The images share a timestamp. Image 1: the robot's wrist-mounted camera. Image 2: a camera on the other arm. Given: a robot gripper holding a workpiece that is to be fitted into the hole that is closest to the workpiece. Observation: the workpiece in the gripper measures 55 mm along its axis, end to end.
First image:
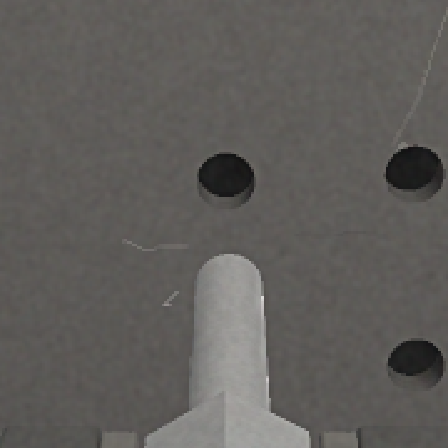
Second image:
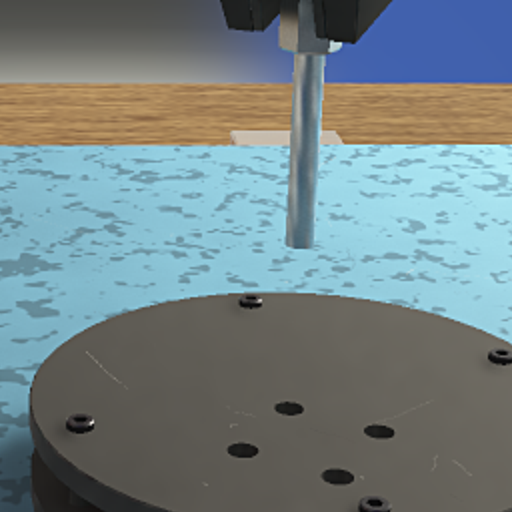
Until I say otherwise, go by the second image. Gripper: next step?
It's lined up and straight, so guide it straight in.
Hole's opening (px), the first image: (225, 181)
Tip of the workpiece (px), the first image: (228, 286)
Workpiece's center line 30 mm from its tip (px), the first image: (228, 438)
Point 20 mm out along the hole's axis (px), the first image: (226, 239)
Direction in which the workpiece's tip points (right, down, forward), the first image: [0.00, -0.27, 0.96]
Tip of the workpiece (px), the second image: (299, 244)
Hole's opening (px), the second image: (289, 408)
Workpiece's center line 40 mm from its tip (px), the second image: (311, 20)
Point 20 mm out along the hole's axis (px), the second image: (294, 311)
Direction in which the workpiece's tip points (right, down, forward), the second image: [-0.01, 0.92, 0.39]
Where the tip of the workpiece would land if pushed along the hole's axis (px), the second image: (289, 408)
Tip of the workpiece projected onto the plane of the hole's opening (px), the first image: (227, 181)
